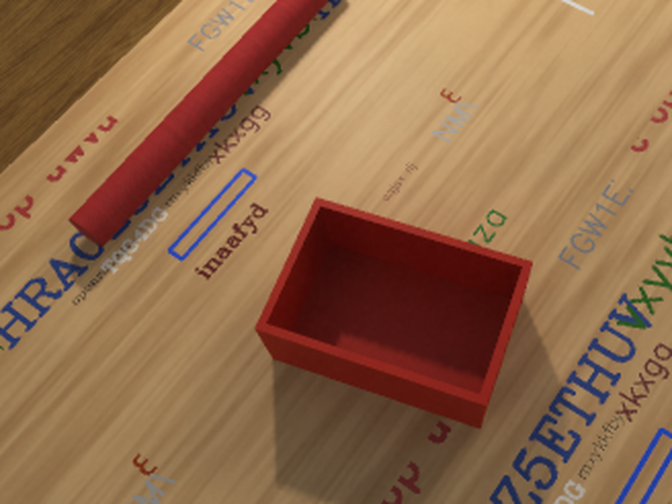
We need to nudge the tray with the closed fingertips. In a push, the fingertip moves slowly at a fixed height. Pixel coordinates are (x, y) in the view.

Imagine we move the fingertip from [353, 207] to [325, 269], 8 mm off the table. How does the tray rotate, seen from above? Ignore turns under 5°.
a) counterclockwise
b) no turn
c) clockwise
a
